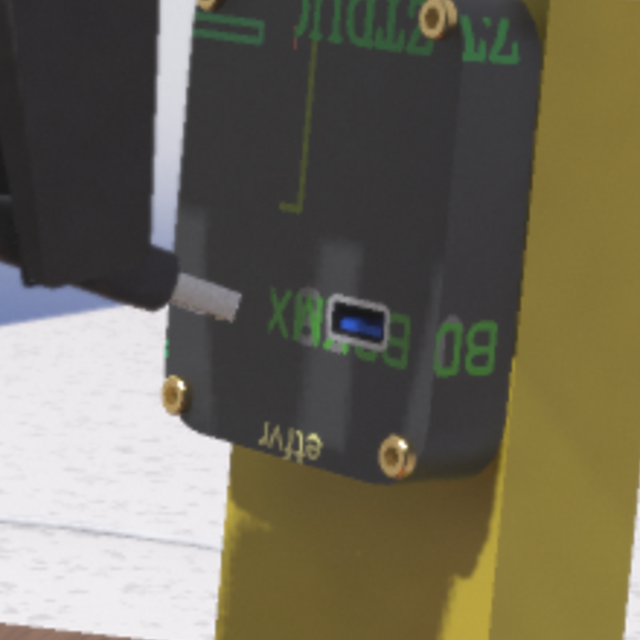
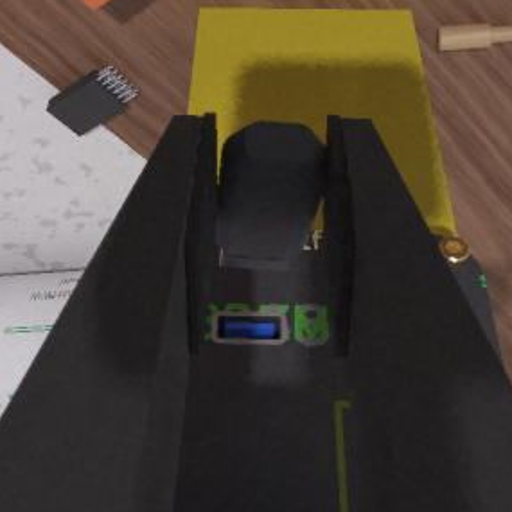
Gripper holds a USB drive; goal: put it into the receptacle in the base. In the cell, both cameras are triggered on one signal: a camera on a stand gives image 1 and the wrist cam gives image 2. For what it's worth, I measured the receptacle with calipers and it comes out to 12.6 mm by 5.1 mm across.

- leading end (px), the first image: x=216, y=302
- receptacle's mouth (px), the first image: x=358, y=322
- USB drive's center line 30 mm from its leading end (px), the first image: x=46, y=242
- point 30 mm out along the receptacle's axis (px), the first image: x=201, y=325
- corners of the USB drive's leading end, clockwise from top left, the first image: x=199, y=282, x=243, y=293, x=233, y=322, x=190, y=310
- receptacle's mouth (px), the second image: x=249, y=327
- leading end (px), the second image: x=254, y=256
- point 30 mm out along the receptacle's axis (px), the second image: x=248, y=229
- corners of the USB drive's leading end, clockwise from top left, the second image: x=220, y=242, x=289, y=246, x=288, y=271, x=219, y=266
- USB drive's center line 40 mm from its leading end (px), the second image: x=278, y=149
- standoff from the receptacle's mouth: 26.7 mm
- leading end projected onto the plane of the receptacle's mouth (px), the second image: x=254, y=342
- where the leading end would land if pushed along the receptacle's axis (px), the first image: x=355, y=300

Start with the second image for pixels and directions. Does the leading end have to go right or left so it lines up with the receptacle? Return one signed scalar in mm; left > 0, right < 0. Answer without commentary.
1.0

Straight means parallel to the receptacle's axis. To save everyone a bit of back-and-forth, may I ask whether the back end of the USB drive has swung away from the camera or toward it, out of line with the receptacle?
Toward

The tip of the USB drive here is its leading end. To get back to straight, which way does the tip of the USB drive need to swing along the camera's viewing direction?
Toward the camera

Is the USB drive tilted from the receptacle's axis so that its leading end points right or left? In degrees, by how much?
left, 4°

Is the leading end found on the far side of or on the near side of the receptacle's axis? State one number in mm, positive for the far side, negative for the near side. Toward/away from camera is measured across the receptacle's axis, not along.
-3.3

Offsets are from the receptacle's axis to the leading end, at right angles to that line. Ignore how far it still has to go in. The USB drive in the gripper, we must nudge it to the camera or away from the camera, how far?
Away from the camera, 3.3 mm.

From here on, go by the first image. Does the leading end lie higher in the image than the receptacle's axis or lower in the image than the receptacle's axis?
higher

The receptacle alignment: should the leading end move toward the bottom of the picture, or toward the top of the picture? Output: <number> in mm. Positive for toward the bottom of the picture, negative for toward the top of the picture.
3.4
